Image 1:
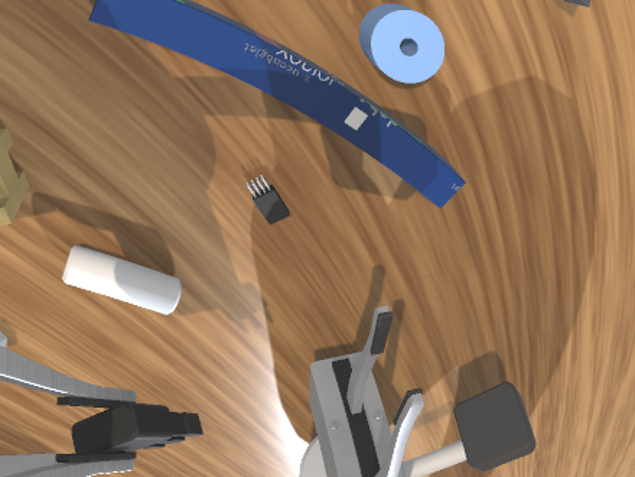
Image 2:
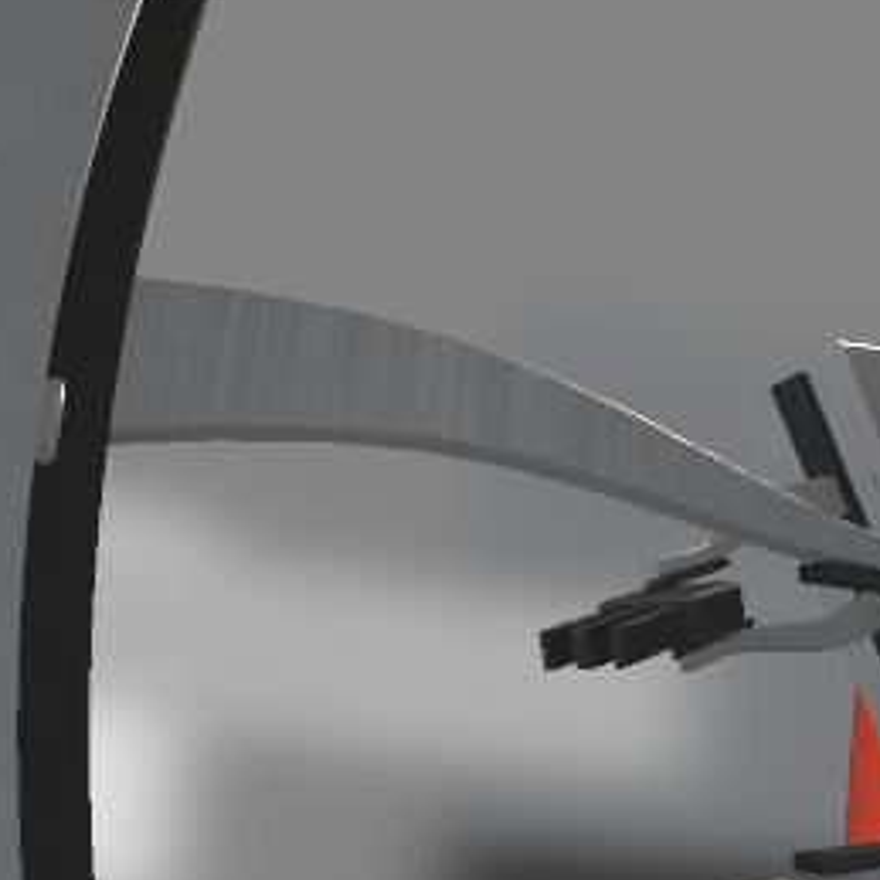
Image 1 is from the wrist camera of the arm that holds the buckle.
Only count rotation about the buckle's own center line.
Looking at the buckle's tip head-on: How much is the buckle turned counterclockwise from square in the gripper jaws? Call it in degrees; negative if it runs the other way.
-18
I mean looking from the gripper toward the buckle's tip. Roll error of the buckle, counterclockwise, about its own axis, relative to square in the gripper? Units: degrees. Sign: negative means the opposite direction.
18
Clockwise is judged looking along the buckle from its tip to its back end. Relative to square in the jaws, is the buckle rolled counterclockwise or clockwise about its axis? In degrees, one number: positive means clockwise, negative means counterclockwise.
18
